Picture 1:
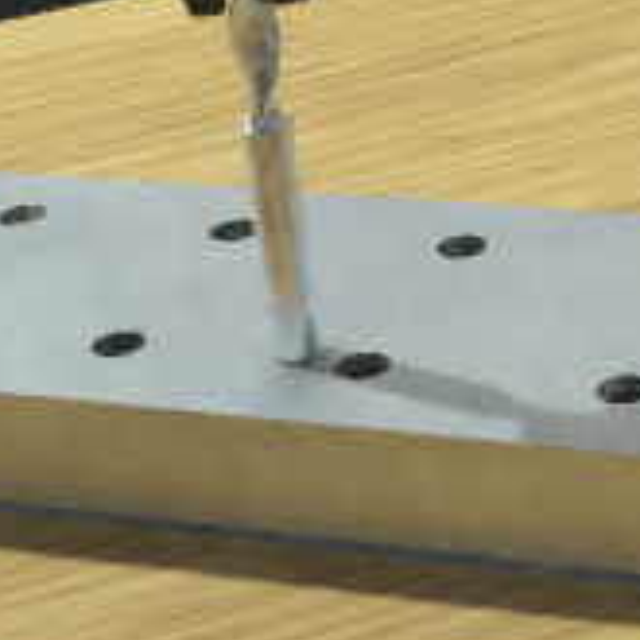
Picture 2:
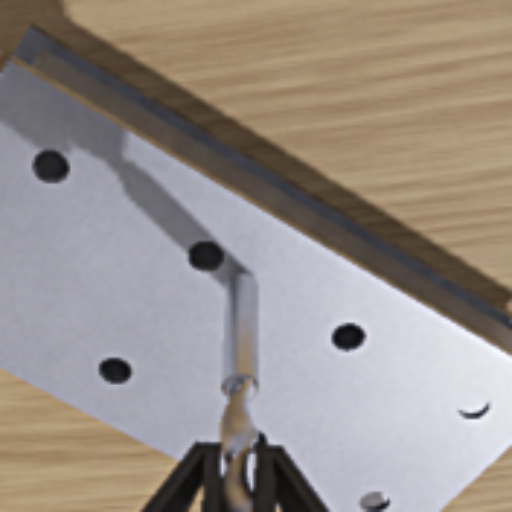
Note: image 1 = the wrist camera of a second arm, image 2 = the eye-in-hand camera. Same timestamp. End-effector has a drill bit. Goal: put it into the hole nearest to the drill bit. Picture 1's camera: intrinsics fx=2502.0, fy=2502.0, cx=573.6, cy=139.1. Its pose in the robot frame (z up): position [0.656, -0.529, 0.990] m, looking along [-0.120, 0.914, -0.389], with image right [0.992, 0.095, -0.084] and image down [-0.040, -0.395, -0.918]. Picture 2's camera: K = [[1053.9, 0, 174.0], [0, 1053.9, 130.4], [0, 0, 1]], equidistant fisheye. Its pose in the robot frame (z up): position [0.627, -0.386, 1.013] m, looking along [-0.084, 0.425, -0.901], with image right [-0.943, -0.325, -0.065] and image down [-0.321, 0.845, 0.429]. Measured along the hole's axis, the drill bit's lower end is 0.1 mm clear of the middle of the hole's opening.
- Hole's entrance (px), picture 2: (205, 256)

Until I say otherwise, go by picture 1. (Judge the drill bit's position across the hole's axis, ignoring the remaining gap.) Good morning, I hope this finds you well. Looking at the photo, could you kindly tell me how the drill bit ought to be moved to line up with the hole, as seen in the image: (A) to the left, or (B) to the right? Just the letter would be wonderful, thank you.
B
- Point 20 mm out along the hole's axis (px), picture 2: (200, 328)

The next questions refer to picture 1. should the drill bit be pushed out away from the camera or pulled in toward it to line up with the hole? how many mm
pulled in toward the camera, 4.9 mm

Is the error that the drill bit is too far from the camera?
Yes
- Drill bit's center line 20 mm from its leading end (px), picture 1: (274, 184)
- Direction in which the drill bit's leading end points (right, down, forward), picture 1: [0.08, 0.92, 0.39]
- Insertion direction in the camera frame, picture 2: [0.07, -0.43, 0.90]
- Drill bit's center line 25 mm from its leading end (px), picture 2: (240, 379)
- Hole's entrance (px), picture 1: (362, 365)
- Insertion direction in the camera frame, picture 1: [0.08, 0.92, 0.39]
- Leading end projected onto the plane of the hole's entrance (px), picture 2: (242, 285)
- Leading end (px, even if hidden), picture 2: (242, 285)
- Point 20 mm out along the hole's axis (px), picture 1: (340, 195)
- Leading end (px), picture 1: (298, 352)

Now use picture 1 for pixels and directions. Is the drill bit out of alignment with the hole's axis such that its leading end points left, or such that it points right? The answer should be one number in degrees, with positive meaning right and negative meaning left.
0
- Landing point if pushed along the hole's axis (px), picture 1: (298, 353)

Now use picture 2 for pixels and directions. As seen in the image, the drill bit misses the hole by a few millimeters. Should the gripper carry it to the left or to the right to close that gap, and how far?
To the left, 6.2 mm

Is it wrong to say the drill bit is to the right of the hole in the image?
No
